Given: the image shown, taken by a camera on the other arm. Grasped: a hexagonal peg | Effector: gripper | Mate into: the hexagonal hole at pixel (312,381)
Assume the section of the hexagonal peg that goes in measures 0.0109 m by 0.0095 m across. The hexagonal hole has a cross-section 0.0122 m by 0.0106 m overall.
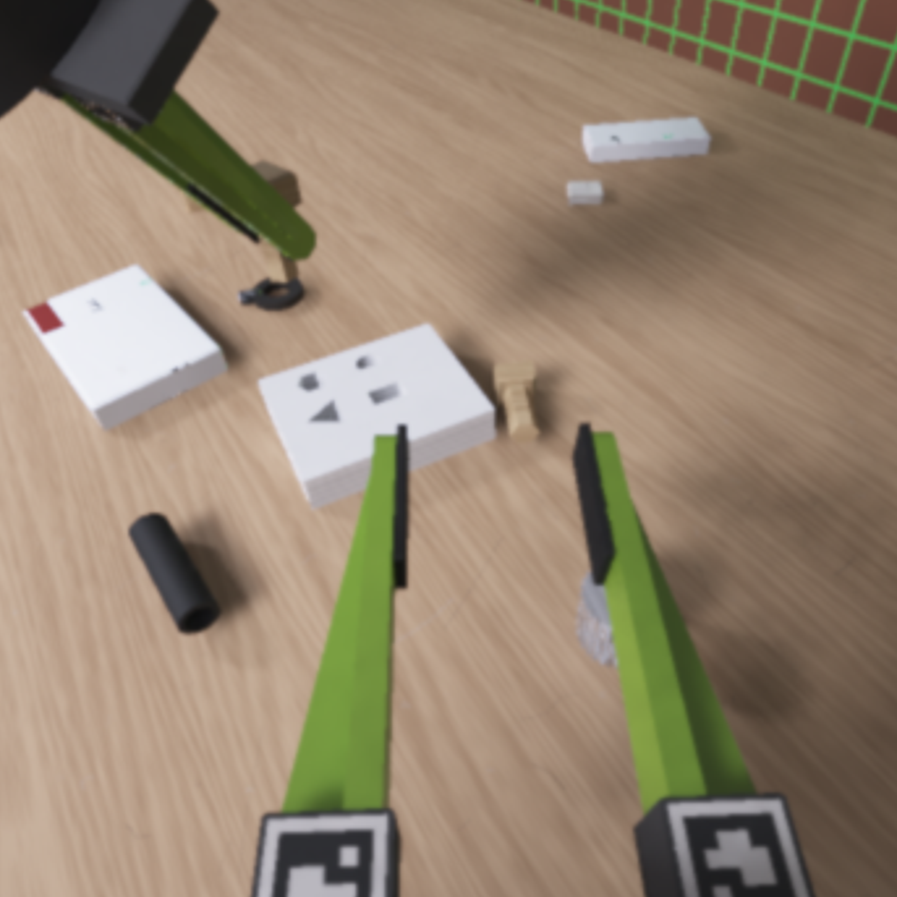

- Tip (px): (284, 274)
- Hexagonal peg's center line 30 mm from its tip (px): (261, 184)
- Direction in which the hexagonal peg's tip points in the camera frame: [0.03, 0.70, 0.72]
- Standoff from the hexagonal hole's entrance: 52.9 mm
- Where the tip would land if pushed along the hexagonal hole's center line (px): (318, 393)
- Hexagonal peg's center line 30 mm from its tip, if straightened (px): (259, 186)
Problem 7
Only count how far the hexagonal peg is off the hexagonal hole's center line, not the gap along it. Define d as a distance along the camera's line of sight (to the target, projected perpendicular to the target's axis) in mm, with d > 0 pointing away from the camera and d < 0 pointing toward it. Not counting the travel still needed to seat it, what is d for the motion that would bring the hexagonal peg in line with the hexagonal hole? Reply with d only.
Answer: 8.3
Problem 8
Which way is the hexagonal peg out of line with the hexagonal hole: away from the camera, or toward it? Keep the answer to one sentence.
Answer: It is out of line toward the camera.
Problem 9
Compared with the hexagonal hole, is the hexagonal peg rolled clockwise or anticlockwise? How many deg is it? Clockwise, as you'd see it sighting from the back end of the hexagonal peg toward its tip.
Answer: Hard to tell from this view: somewhere between 7° anticlockwise and 42° anticlockwise. I'd look again from closer, or from another side.
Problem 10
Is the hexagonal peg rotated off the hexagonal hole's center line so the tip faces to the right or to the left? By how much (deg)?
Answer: Left, 2°
